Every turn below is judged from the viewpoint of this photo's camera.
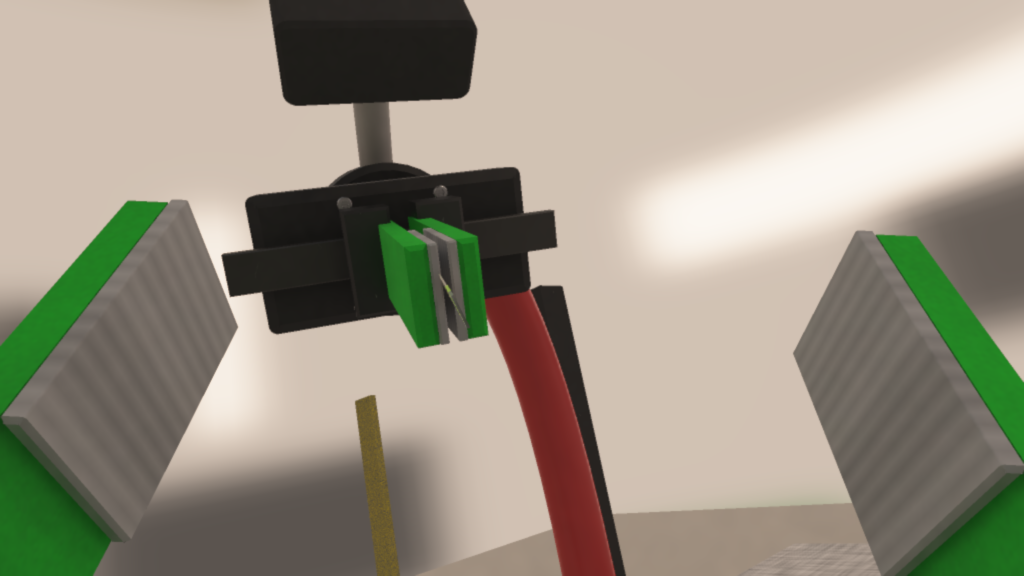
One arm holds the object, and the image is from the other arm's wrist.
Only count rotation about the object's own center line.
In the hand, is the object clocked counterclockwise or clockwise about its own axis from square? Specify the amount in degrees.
19° counterclockwise

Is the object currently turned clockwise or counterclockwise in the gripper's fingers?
Counterclockwise
